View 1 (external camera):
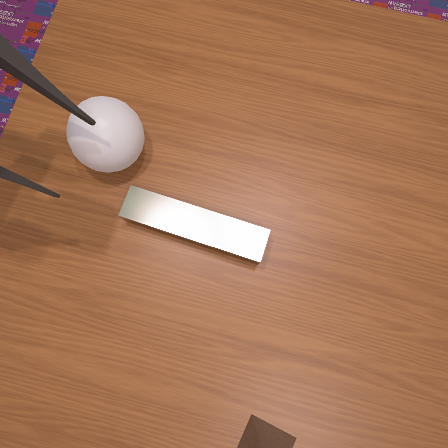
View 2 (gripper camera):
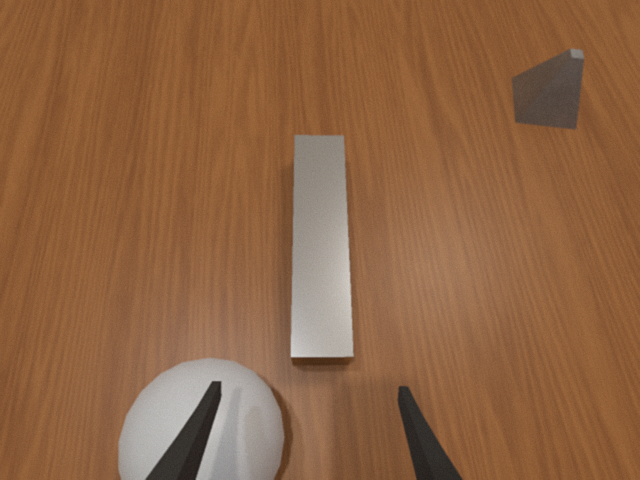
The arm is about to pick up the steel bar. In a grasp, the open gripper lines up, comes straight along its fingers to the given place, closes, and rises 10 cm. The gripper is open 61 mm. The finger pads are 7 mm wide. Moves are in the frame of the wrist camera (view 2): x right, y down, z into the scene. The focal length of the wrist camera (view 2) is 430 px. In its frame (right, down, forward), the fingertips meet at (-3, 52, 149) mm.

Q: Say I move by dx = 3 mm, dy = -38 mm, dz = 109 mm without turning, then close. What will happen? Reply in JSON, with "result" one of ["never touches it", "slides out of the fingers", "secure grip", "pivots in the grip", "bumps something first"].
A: {"result": "secure grip"}

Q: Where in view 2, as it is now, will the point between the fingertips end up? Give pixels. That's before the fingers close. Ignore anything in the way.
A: (318, 262)
